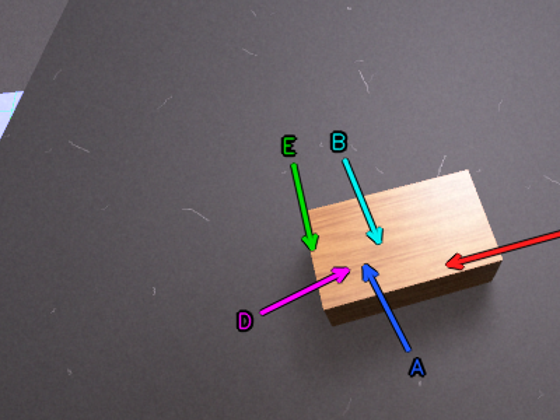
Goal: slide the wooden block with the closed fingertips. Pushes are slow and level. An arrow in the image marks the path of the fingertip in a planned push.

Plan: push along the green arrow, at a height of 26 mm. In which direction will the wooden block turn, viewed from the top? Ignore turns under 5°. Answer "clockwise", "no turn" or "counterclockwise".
counterclockwise

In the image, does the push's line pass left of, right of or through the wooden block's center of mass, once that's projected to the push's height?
Left of it

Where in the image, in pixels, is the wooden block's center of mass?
(400, 248)
